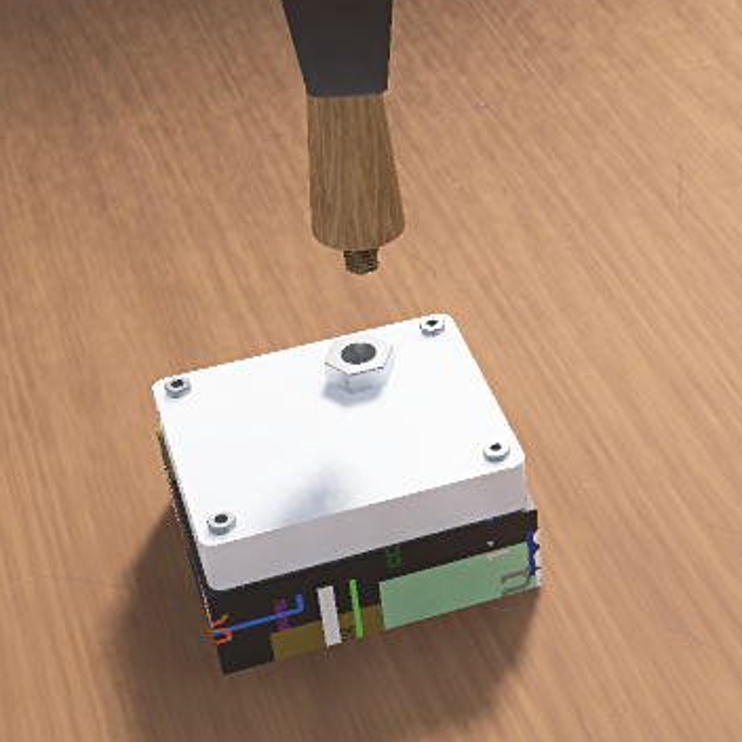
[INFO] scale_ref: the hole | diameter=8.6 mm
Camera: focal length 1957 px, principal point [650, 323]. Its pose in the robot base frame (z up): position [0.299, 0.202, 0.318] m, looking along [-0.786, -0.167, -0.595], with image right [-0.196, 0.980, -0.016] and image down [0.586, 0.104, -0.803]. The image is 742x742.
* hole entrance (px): [358, 353]
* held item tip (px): [362, 265]
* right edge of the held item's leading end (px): [379, 264]
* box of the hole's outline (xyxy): [340, 342, 376, 364]
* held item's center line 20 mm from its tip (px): [354, 190]
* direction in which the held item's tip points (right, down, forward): [0.00, 0.81, 0.58]
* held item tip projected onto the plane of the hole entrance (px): [374, 355]
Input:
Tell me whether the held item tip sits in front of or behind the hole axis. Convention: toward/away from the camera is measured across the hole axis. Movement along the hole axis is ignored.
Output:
in front
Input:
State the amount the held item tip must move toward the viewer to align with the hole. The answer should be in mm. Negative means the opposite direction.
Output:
-1.6
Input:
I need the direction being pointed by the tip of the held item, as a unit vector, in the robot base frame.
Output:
[0.02, -0.01, -1.00]
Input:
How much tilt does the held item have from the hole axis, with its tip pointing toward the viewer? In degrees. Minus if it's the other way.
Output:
+1
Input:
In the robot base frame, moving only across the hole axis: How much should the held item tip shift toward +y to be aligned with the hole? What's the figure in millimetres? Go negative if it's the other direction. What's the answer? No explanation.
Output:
-3.8
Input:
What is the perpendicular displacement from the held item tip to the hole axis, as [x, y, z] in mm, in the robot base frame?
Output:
[-0.2, -3.8, 0.0]
